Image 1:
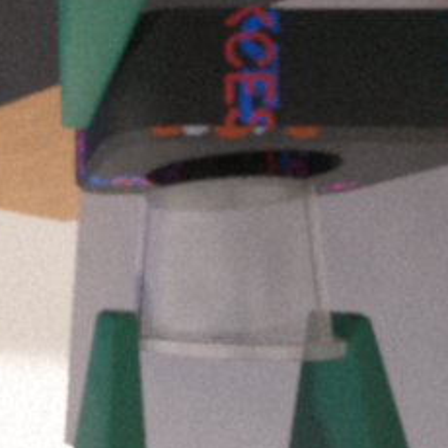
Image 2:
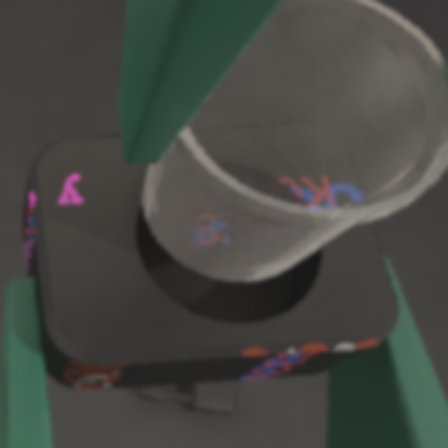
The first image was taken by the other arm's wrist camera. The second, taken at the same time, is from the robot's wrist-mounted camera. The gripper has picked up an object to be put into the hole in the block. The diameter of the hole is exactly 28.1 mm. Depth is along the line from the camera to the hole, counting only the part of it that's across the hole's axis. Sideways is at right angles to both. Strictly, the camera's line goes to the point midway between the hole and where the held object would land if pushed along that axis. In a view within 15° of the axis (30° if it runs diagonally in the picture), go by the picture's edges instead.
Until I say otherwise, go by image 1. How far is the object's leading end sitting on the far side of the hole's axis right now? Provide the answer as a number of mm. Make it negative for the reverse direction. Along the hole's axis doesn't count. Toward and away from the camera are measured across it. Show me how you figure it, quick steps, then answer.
Image 1: leading end at [222, 194], hole at [236, 173]
Image 2: leading end at [229, 203], hole at [227, 238]
Let g be the gap along the axis, d the offset away from image 1's camera, and s the offset to the right in image 1
s ≈ -2.1 mm
In image 1 it looks 3.4 mm out along the axis: 0.98 g + 0.2 d = 3.4
In image 2 it looks -3.1 mm across the axis (right is positive): -0.93 d - 0.37 s = -3.1
Solving: g = 2.6 mm, d = 4.2 mm
=> 4.2
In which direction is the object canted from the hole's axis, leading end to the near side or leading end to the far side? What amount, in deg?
0°
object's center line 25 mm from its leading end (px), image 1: [224, 345]
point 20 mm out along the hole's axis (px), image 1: [237, 300]
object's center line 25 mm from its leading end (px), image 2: [309, 92]
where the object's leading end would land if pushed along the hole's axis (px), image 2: [222, 212]
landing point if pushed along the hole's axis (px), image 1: [222, 179]
